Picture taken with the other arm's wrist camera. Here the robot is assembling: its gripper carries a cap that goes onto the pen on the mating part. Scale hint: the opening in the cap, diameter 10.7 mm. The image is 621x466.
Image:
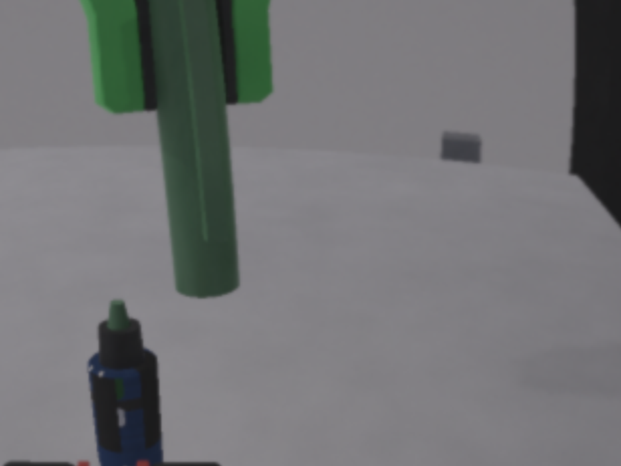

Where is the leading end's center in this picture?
[207, 286]
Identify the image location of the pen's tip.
[117, 302]
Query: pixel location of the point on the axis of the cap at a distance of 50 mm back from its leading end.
[182, 34]
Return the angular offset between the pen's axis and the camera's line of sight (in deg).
69°
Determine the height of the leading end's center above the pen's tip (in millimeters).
3 mm
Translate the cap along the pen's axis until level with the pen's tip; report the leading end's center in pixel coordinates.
[208, 300]
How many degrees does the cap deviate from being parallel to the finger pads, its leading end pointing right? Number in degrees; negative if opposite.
2
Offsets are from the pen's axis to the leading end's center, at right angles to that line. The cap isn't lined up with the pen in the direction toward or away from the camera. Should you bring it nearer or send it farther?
Farther
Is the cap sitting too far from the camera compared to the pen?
No
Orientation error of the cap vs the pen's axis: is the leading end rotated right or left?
right
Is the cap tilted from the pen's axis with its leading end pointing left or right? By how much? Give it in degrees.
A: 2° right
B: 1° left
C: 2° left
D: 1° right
A
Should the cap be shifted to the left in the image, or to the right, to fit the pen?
It should be shifted to the left.
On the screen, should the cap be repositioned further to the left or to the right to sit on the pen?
It should be repositioned further to the left.
